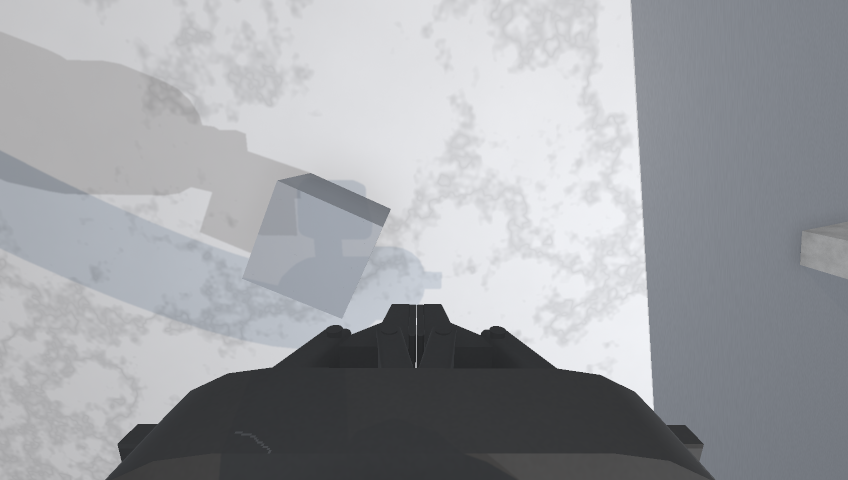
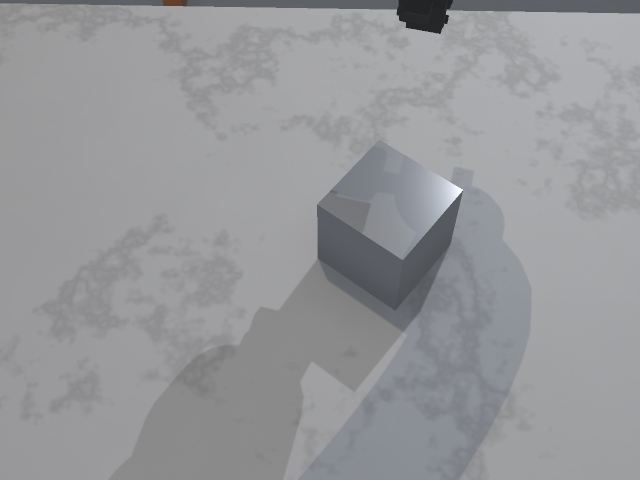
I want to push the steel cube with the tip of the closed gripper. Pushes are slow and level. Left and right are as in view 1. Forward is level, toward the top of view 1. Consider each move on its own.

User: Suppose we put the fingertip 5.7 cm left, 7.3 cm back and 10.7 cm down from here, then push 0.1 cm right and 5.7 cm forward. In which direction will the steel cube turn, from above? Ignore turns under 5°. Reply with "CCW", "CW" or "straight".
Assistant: CCW

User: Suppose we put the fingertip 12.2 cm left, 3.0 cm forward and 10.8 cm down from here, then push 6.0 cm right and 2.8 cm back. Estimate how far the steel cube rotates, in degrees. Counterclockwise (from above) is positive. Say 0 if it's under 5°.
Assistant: 0

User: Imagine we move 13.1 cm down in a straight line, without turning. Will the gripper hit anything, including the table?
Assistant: Yes
